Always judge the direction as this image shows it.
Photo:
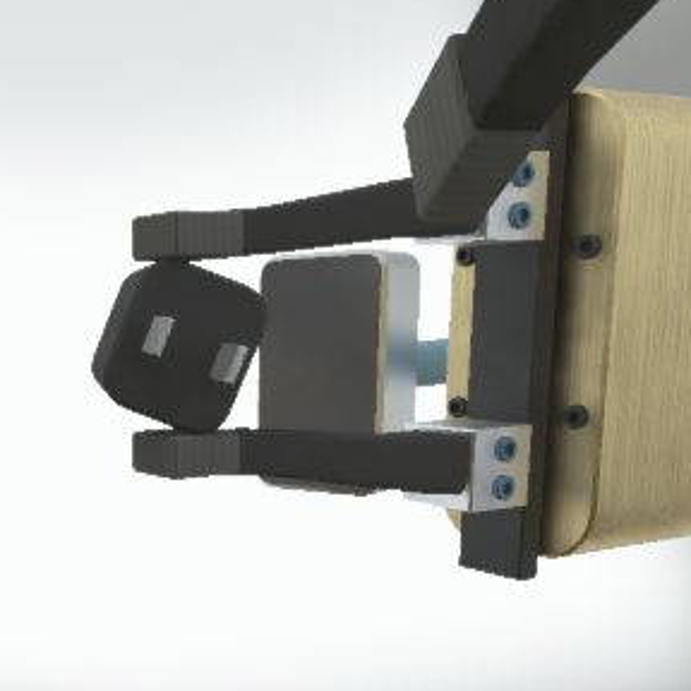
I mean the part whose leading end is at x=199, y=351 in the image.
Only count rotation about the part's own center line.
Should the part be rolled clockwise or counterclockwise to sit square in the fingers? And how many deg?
Counterclockwise, 22 degrees

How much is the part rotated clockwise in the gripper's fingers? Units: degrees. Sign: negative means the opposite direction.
22
